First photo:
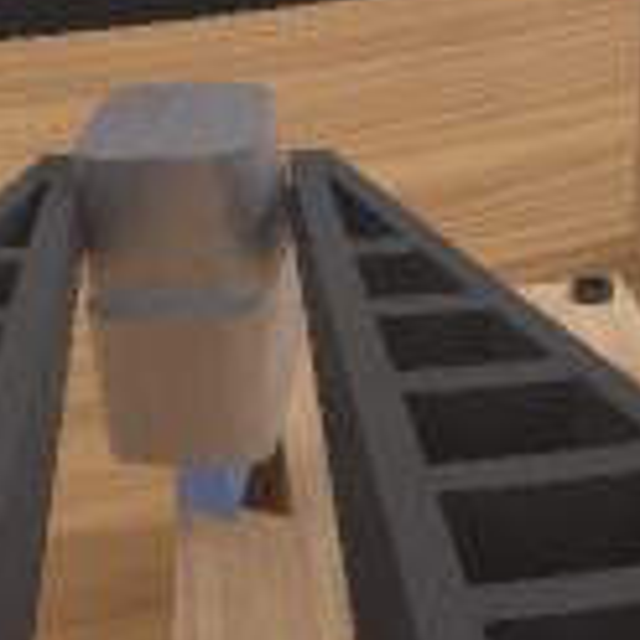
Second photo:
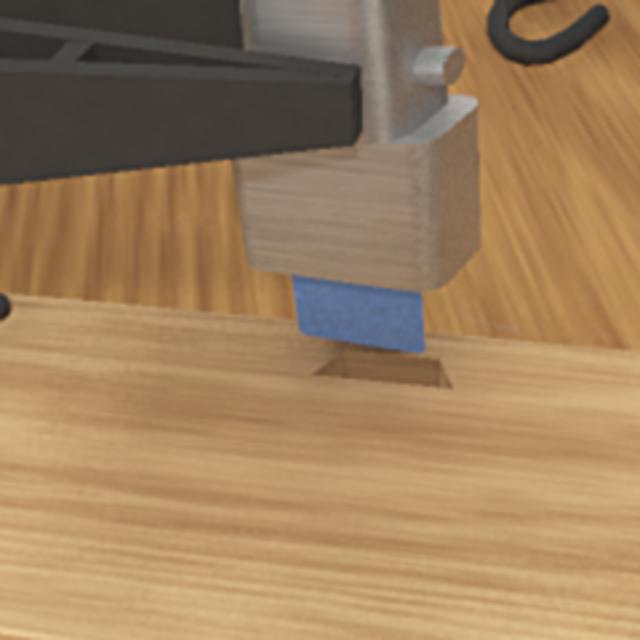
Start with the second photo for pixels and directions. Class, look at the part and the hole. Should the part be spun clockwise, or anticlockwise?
anticlockwise
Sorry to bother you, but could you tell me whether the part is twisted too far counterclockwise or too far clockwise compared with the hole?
Clockwise
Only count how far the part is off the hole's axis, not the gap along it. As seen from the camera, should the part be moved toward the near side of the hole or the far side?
near
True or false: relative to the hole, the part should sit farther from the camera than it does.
False
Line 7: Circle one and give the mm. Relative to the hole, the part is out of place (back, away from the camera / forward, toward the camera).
Back, away from the camera, 4.7 mm
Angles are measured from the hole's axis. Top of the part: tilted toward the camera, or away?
Away
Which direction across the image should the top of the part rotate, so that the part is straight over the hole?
Right
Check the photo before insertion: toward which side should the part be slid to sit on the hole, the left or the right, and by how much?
The right, 1.8 mm
